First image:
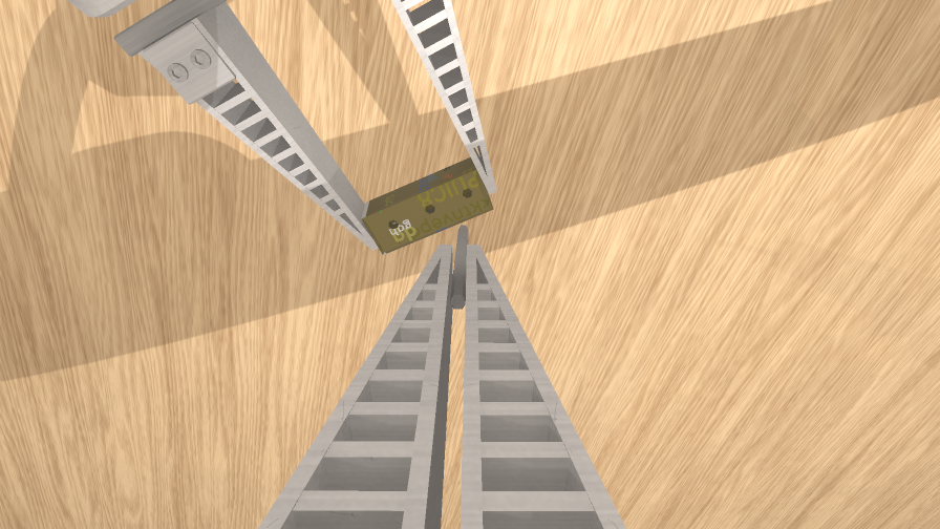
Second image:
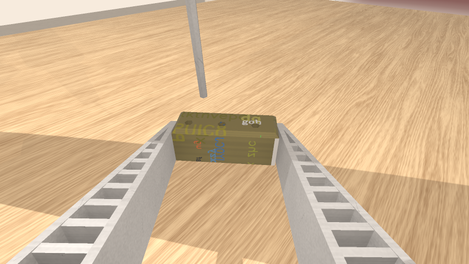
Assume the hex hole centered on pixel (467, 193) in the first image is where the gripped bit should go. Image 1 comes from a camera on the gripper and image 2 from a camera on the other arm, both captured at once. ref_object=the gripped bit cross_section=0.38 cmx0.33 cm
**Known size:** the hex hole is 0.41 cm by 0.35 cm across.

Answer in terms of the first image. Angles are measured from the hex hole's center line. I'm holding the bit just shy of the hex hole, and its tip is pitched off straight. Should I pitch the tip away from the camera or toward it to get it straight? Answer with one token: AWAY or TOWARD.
TOWARD
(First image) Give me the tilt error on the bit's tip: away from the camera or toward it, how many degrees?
Away from the camera, 14°
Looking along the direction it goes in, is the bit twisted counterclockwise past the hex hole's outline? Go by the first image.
No.
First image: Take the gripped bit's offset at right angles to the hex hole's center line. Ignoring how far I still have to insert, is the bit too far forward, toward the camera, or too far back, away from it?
It's too far back.
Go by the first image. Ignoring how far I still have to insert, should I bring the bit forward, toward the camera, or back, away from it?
I should bring it forward.
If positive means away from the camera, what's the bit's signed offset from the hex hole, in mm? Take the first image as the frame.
+9.9 mm
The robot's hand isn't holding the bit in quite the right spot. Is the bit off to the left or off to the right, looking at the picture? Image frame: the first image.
It's off to the left.
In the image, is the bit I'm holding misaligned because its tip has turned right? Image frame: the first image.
Yes
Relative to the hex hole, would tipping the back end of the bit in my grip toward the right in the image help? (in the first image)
Yes
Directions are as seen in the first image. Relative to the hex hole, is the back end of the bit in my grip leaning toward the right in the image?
No
